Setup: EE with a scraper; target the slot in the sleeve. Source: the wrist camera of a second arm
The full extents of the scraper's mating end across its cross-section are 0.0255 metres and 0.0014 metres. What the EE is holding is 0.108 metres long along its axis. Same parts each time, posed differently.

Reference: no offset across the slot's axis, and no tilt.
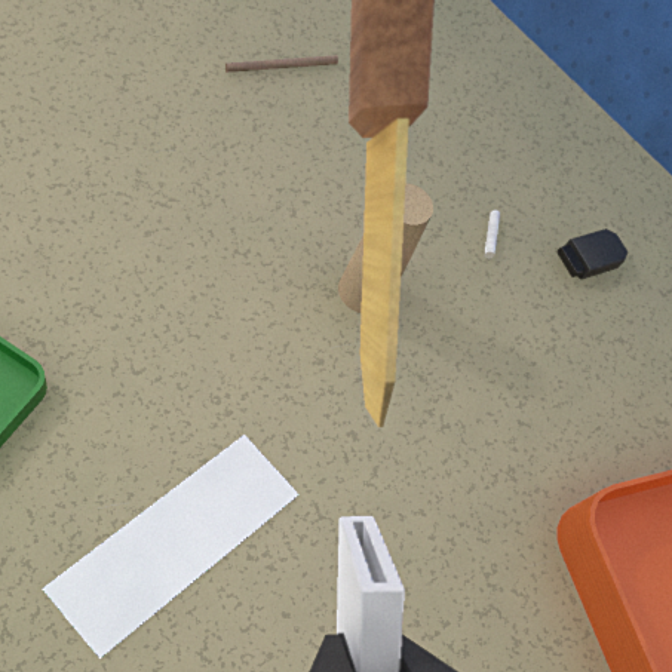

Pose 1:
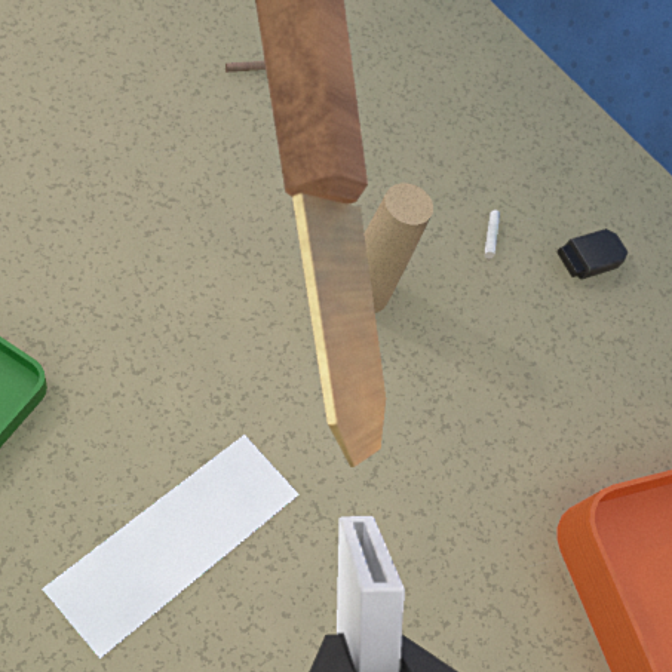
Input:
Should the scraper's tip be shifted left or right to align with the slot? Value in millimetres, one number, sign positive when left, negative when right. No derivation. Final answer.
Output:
-1

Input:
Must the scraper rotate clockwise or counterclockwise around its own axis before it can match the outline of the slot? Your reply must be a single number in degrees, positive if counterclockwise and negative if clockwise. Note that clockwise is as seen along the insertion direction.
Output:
+26

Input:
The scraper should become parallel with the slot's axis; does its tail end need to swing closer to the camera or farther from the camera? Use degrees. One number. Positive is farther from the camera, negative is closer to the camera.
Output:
-7

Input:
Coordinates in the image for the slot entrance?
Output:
(368, 548)

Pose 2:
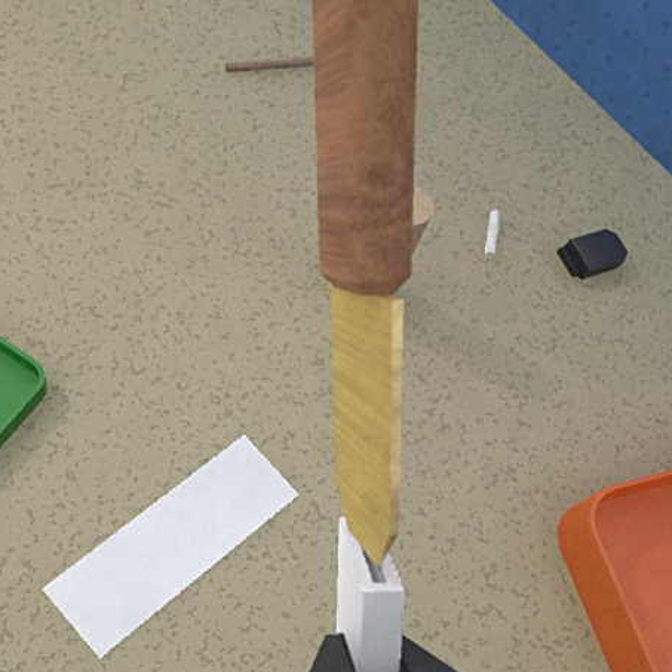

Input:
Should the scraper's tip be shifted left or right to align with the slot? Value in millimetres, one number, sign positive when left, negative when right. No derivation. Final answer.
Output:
-1

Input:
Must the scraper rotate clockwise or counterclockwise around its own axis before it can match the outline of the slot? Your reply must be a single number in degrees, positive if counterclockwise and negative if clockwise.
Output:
-12

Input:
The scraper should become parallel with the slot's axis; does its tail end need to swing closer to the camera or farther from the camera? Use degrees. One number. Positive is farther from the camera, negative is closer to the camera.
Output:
+3

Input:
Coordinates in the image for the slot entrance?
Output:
(368, 548)

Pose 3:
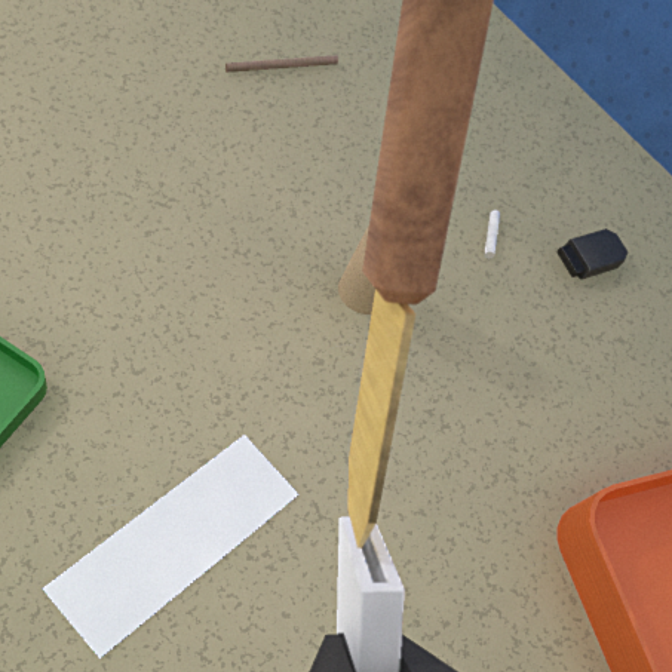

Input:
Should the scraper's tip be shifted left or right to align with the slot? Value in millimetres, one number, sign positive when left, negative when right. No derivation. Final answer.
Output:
-3

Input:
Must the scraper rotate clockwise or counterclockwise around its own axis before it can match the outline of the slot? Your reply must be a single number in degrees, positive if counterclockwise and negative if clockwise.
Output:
0

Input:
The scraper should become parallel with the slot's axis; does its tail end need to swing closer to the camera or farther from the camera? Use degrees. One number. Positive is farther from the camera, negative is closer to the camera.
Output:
+6

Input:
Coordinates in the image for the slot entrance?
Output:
(368, 548)
